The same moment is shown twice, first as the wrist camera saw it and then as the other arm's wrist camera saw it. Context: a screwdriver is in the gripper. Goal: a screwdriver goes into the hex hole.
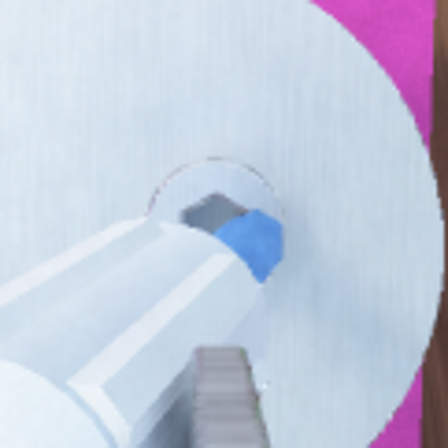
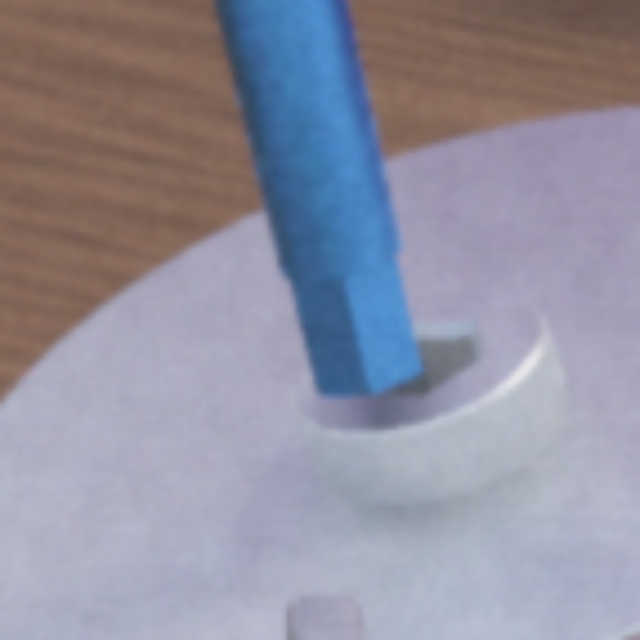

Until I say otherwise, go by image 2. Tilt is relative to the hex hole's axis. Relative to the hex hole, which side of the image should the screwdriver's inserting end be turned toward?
Right
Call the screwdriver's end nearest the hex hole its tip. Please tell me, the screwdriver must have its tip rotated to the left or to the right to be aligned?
To the right.
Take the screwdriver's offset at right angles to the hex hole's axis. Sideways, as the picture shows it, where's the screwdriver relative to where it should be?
Too far left
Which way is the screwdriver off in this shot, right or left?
It's off to the left.
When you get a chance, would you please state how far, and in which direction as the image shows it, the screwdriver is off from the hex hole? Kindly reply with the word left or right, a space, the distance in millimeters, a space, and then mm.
left 4 mm
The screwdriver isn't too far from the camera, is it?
No, it isn't.
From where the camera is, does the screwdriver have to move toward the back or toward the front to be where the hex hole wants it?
back
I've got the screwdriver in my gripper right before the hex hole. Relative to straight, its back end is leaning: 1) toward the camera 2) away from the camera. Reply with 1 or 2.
2
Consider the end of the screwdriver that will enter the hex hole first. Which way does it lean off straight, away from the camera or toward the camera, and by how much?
Toward the camera, 8°
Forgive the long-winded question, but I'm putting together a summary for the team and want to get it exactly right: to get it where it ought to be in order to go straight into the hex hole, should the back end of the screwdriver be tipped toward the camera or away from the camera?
Toward
